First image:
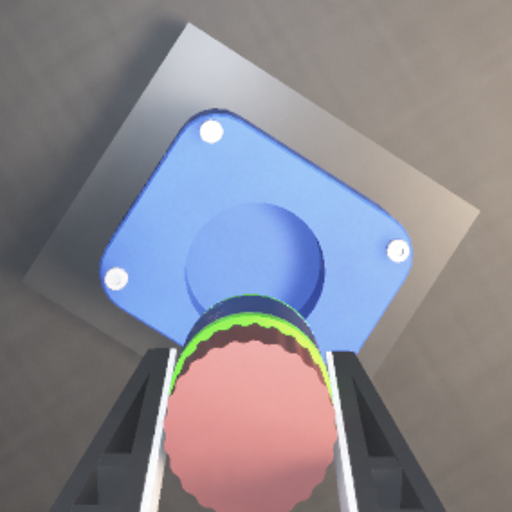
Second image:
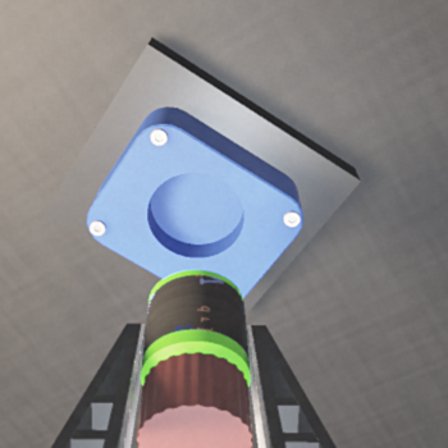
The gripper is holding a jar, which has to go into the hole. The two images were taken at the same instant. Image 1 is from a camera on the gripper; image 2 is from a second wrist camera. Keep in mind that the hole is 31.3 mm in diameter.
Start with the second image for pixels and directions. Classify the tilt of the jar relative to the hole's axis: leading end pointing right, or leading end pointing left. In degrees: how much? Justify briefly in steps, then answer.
Leading end at [196, 299]
30 mm back along its center line: [195, 409]
If it were straight, that would be at [187, 394]
The difference has a component of 9.8 px right
At about 5.01 px/mm, that's 9.8 / 5.01 = 2.0 mm
Its tail end leans asin(2.0 / 30) = 4° that way, so its leading end points left
So: 4° left

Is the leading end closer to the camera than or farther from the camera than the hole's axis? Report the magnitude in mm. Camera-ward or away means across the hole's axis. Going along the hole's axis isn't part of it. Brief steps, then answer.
The second image: leading end at [196, 299], hole at [195, 216]
The first image: leading end at [250, 361], hole at [255, 272]
Let g be the gap along the axis, d the offset away from the second image's camera, and s the offset to the right in the second image
s ≈ 2.9 mm
In the second image it looks 19.9 mm out along the axis: 0.5 g + 0.87 d - 0.01 s = 19.9
In the first image it looks 14.3 mm out along the axis: 0.26 g - 0.92 d - 0.29 s = 14.3
Solving: g = 45.9 mm, d = -3.5 mm
So: 3.5 mm closer

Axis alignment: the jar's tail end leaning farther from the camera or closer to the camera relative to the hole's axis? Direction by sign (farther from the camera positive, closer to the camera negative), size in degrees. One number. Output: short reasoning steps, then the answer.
Leading end at [196, 299]
30 mm back along its center line: [195, 409]
If it were straight, that would be at [187, 394]
The difference has a component of 14.7 px farther from the camera
At about 3.77 px/mm, that's 14.7 / 3.77 = 3.9 mm
Its tail end leans asin(3.9 / 30) = 7° that way, so its leading end points closer to the camera
So: 7
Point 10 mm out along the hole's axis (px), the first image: [257, 284]
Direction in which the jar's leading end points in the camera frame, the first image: [0.00, 0.10, 1.00]
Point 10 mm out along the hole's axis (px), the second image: [193, 233]
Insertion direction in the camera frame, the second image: [0.06, -0.38, 0.92]
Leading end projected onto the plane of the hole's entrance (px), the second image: [205, 208]
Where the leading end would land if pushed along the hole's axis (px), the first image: [240, 286]
